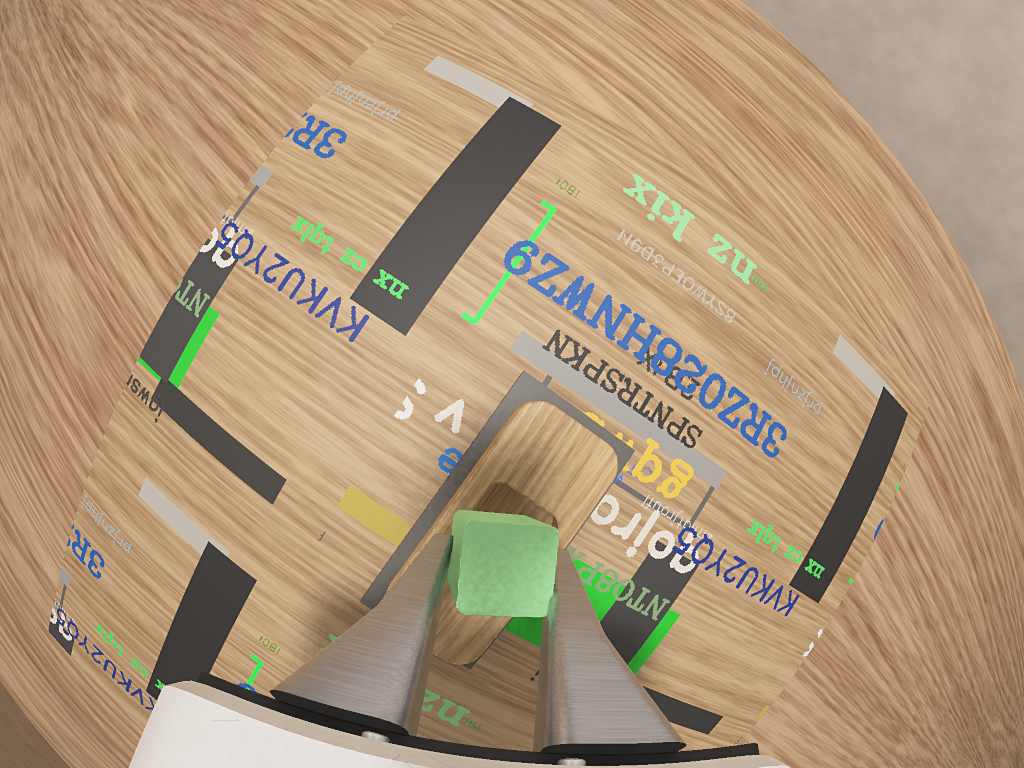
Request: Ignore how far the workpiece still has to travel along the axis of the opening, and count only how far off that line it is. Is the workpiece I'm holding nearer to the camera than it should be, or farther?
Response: It's nearer than it should be.

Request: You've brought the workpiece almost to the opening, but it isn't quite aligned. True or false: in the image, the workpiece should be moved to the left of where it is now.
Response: False

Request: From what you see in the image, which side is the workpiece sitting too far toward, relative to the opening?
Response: The left

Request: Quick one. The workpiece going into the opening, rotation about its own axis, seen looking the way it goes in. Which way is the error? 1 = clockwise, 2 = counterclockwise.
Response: 2

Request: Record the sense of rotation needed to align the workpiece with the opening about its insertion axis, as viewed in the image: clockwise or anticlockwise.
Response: clockwise

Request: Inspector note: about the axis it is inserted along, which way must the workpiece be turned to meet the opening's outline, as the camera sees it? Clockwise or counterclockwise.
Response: clockwise

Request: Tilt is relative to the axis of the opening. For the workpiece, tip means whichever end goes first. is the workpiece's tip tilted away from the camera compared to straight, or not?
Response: yes

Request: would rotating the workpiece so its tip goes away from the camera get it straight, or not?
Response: no

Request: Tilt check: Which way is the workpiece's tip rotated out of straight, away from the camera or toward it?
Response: The tip is rotated 7° away from the camera.

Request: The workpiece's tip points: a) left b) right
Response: a

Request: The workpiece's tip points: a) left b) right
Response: a

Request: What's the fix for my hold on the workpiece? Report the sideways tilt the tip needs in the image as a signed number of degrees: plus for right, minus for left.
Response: 9°
